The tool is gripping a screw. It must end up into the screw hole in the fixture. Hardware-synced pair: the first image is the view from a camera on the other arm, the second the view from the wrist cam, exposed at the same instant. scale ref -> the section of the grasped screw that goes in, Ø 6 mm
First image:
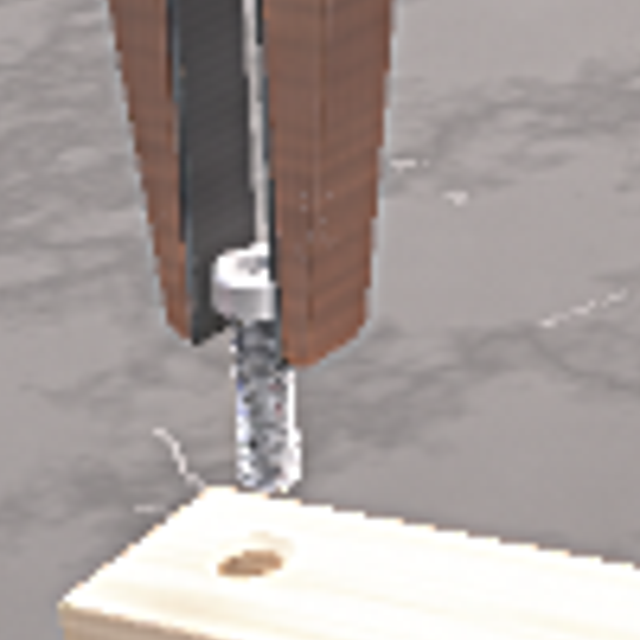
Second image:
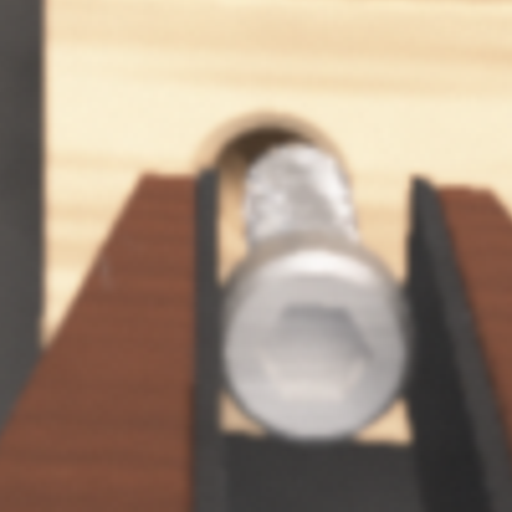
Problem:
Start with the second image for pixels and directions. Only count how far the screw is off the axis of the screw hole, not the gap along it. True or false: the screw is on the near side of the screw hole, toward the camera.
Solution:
True
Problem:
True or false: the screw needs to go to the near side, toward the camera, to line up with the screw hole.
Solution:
False
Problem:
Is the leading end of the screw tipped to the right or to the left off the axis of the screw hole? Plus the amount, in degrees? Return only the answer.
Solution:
4° left
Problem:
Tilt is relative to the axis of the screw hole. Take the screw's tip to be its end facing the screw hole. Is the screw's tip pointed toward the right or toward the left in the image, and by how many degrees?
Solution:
Toward the left, 4°
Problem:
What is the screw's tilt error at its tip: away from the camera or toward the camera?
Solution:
The tip is off by 3° away from the camera.
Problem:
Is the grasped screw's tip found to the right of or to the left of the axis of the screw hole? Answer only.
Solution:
right
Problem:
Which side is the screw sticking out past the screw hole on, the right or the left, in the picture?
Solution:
right
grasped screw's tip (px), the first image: (269, 478)
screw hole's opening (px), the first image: (249, 554)
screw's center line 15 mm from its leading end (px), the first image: (262, 343)
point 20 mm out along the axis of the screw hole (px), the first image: (221, 377)
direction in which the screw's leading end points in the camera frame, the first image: [0.05, 0.89, 0.45]
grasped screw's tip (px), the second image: (297, 195)
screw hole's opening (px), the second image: (268, 191)
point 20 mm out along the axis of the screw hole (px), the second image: (244, 323)
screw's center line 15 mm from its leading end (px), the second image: (307, 289)
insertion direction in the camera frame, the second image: [0.18, -0.27, 0.95]
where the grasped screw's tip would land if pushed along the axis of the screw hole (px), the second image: (304, 149)
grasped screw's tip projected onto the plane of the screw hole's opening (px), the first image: (280, 546)
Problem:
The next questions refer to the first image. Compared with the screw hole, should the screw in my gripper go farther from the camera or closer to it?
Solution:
It should go closer to the camera.
